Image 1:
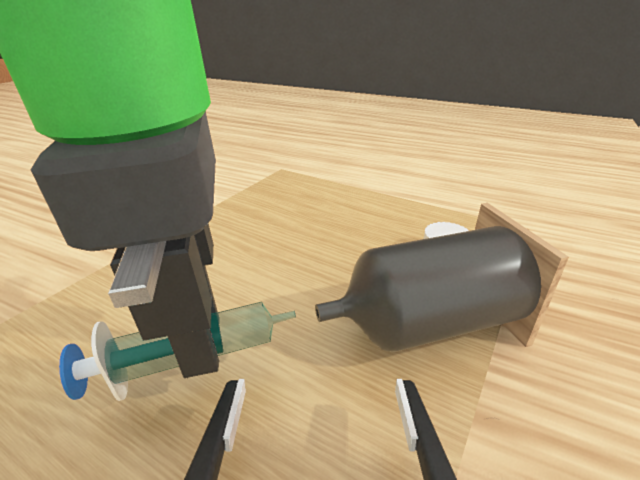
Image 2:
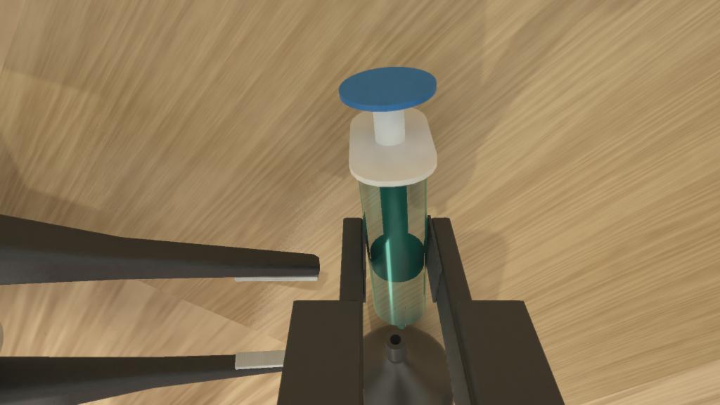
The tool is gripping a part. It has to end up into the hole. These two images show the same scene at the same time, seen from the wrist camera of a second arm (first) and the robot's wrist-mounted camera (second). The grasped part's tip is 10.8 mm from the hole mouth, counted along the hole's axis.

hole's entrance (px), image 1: x=317, y=313
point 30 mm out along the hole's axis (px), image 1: x=257, y=326
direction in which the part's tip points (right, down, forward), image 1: [0.95, -0.21, 0.22]

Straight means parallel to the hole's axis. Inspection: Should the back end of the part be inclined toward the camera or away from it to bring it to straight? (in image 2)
The back end should be inclined 3° toward the camera.

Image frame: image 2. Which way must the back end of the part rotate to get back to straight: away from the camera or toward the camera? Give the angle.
Toward the camera, 3°
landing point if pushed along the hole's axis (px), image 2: x=402, y=339
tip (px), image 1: x=295, y=313
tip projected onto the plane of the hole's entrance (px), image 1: x=315, y=309

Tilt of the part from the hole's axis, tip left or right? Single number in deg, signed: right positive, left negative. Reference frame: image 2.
0
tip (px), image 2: x=401, y=325
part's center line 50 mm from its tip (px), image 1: x=191, y=340

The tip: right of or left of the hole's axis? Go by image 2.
right

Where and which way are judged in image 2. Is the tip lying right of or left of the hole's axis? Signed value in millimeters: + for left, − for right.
-2.8
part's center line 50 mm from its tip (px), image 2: x=395, y=234
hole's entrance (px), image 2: x=395, y=339

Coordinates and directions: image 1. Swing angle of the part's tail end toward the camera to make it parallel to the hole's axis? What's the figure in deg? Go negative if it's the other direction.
2

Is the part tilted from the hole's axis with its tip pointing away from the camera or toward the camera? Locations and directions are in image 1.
toward
